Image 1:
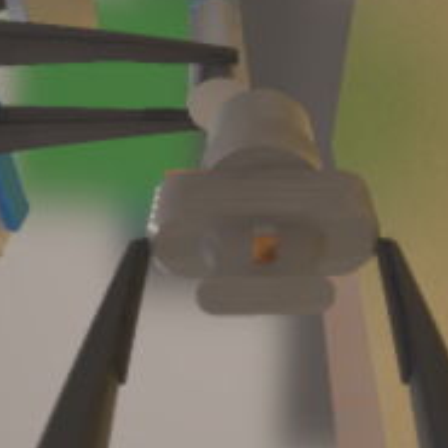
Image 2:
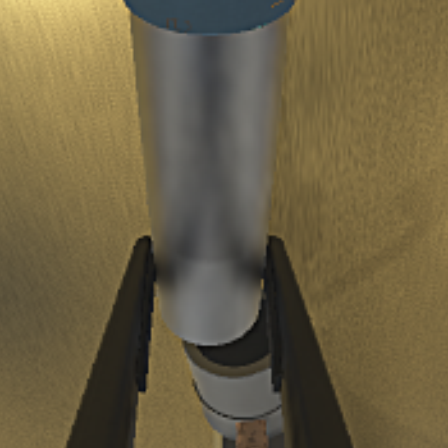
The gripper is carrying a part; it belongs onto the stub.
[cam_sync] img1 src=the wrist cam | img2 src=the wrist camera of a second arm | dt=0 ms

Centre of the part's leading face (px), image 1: (259, 136)
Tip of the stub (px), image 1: (220, 105)
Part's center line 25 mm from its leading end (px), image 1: (261, 184)
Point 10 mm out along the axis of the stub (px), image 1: (221, 124)
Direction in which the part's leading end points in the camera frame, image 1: [-0.02, -0.57, 0.82]
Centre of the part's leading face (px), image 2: (237, 328)
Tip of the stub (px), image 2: (209, 301)
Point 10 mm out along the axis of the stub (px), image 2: (209, 328)
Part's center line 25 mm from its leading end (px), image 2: (248, 381)
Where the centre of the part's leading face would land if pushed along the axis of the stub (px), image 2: (241, 260)
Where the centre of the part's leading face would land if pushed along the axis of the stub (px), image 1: (252, 85)

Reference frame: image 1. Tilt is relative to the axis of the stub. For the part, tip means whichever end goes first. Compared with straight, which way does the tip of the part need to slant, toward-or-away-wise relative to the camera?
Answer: Toward the camera

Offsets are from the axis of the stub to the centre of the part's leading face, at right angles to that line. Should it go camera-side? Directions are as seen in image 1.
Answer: No.

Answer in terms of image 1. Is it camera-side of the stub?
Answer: Yes.

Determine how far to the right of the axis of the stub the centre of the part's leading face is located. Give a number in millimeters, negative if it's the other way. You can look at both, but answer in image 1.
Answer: 10

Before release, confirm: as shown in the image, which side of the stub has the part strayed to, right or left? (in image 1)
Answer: Right
